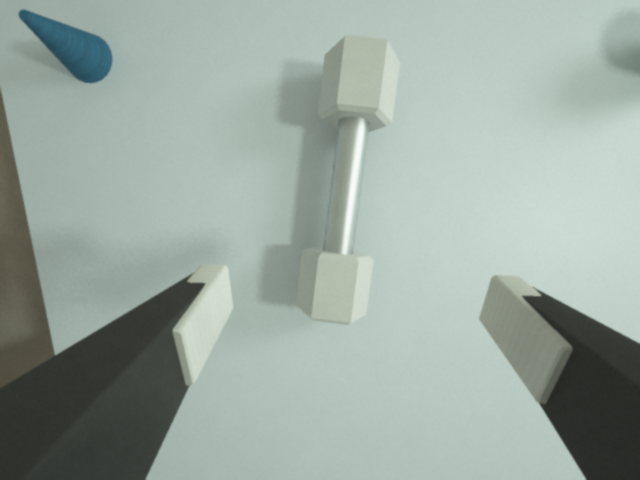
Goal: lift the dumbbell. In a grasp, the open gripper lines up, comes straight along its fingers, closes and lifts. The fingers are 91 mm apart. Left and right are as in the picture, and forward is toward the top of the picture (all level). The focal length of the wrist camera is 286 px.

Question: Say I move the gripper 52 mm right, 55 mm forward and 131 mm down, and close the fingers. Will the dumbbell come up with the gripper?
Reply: No
